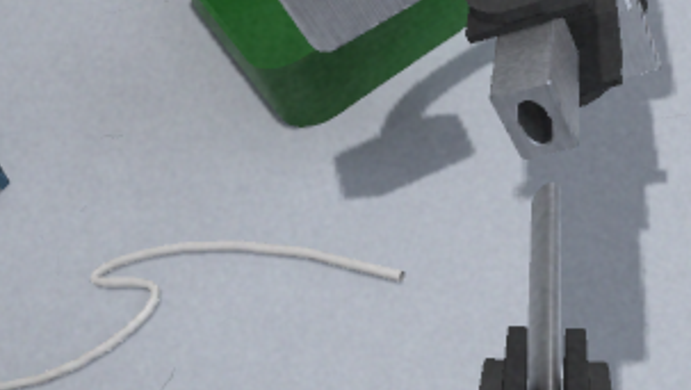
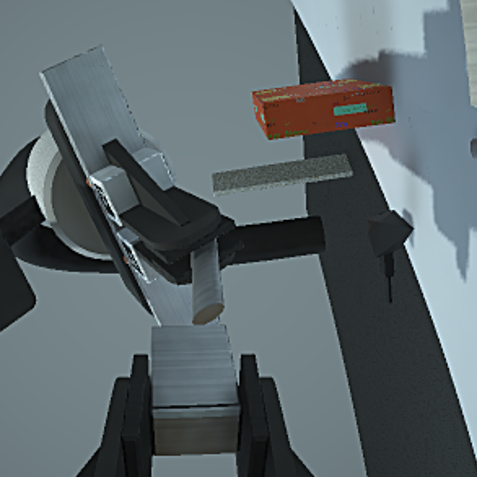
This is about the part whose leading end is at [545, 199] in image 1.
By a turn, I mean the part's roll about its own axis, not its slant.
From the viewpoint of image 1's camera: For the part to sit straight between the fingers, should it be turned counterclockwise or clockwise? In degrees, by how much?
counterclockwise, 16°
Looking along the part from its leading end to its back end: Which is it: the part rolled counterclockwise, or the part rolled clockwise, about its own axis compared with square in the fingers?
counterclockwise
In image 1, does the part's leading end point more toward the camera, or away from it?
away
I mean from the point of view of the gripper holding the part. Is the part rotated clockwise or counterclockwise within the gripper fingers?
clockwise
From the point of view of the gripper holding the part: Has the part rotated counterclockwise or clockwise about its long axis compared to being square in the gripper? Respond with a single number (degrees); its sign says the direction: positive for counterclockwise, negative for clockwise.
-16
